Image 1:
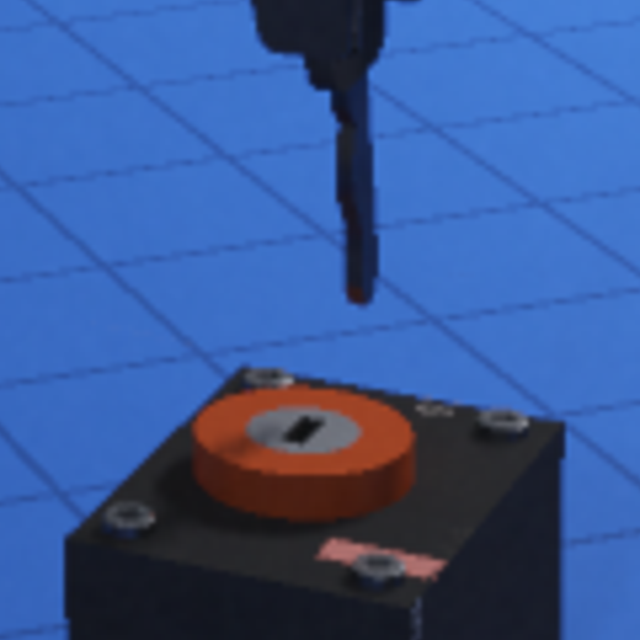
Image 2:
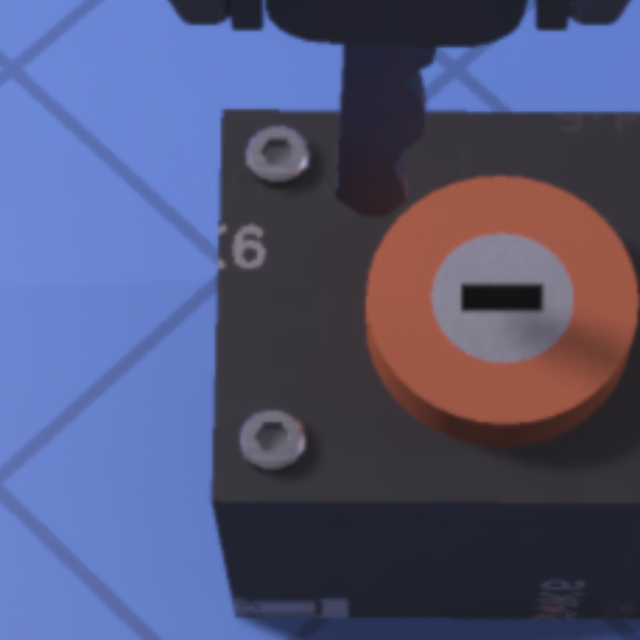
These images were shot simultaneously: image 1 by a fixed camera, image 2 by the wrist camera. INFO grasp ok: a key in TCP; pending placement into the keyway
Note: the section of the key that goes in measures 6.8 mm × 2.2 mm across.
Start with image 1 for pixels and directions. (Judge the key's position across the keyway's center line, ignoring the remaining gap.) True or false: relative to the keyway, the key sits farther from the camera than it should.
True
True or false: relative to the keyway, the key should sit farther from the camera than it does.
False
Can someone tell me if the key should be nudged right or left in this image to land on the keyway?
It should be nudged left.
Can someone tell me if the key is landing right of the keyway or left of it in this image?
It's landing right of it.
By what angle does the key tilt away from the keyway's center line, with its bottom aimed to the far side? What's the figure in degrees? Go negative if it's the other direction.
1.5
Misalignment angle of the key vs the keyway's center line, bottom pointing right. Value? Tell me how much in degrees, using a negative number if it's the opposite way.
2.9
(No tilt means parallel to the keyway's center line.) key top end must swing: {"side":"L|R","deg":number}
{"side":"R","deg":2.9}
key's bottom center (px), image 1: [361, 302]
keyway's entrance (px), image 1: [303, 430]
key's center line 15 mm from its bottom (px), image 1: [354, 180]
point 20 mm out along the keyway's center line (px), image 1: [302, 265]
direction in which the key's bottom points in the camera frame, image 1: [0.10, 0.97, 0.22]
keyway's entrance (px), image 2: [502, 297]
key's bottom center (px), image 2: [374, 204]
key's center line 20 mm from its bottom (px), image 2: [386, 82]
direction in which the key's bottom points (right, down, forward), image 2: [-0.06, 0.24, 0.97]
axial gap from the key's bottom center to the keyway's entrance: 1.2 cm
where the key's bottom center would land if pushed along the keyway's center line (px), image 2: [374, 269]
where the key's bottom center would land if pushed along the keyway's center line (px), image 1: [361, 397]
